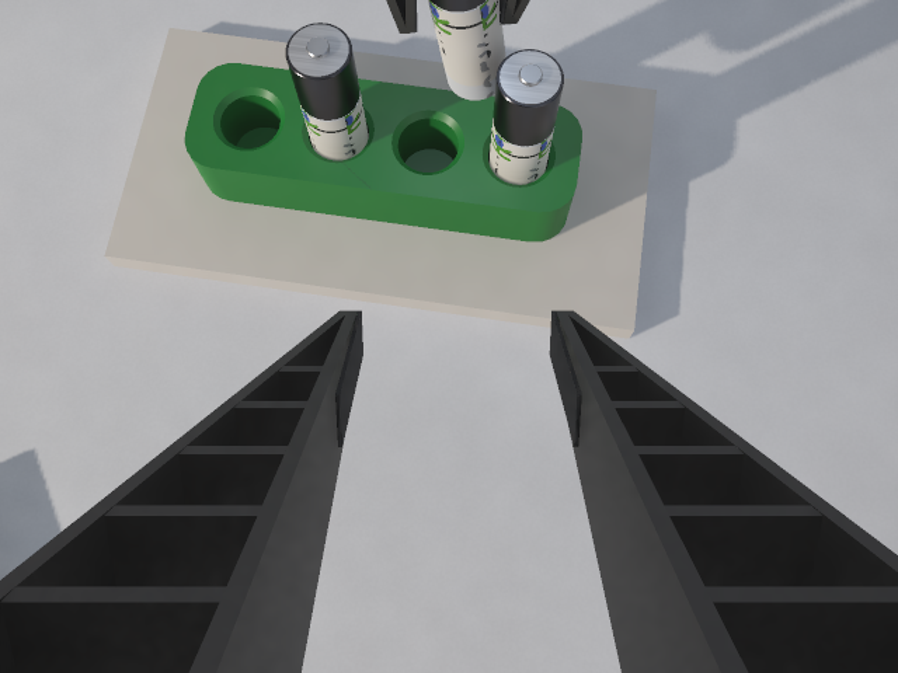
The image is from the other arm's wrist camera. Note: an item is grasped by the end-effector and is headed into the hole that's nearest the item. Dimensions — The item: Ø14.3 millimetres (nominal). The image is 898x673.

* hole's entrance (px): [428, 142]
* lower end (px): [477, 74]
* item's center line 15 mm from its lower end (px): [470, 36]
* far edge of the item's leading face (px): [476, 47]
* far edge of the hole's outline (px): [428, 115]
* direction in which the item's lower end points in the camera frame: [0.13, 0.26, 0.96]
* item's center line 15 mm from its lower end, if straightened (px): [479, 34]
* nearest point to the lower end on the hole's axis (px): [426, 110]
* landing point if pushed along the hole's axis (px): [475, 107]

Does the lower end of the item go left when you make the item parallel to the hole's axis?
yes

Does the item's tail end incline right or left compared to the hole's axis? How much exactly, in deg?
7.3° left

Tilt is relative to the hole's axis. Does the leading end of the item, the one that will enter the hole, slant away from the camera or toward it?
away

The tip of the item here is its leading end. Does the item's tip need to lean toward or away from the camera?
It needs to lean toward the camera.

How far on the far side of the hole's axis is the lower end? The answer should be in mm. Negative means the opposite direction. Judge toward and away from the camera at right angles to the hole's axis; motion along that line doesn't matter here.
9.7

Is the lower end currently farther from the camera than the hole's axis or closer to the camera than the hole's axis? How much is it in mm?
9.7 mm farther
